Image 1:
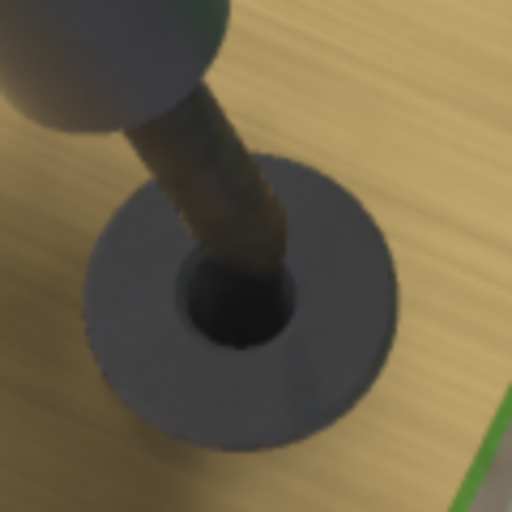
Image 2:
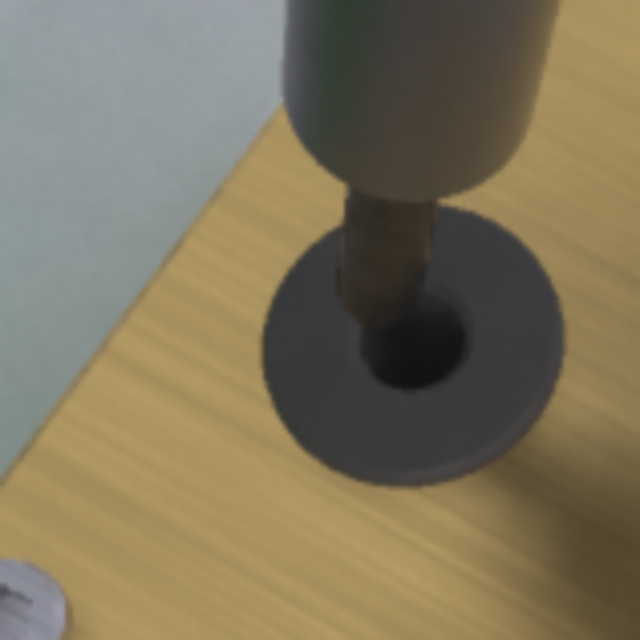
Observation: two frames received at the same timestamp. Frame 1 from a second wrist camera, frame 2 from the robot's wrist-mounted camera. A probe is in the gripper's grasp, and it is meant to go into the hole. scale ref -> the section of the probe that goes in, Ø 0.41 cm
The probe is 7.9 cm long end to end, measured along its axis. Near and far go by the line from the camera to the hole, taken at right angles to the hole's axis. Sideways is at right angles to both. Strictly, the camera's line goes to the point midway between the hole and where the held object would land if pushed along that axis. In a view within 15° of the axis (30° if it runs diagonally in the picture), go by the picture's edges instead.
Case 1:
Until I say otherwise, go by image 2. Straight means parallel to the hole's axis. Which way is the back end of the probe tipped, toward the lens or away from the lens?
Toward the lens

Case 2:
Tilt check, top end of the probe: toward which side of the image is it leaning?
Right

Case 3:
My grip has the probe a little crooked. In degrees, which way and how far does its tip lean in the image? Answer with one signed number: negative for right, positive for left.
11°

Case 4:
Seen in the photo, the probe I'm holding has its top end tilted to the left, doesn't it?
No

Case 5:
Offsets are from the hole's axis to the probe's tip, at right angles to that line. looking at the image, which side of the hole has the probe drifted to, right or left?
left
